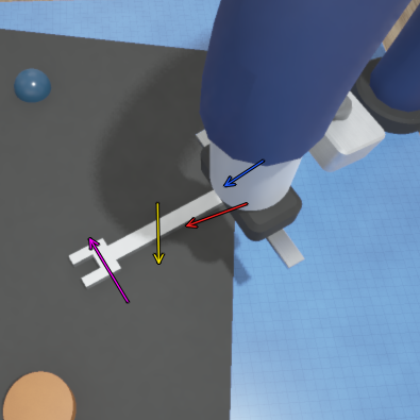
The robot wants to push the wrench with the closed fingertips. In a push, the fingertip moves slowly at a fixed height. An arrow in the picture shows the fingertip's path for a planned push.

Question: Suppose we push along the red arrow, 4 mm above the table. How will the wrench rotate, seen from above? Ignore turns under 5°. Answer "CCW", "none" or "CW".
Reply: none
